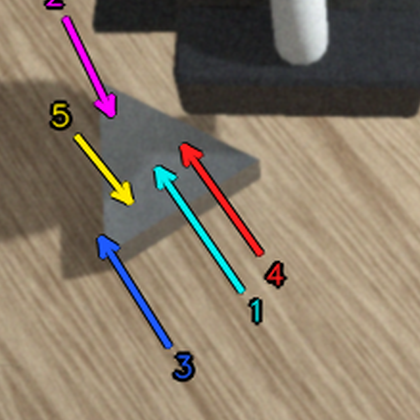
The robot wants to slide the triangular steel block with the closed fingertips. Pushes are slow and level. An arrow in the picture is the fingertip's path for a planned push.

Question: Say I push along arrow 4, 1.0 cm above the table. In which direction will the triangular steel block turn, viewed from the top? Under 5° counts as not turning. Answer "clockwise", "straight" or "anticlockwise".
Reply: anticlockwise

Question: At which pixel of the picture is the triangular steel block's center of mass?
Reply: [157, 171]

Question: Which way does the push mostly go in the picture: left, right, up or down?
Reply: up

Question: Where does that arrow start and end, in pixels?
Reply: From [259, 253] to [184, 147]
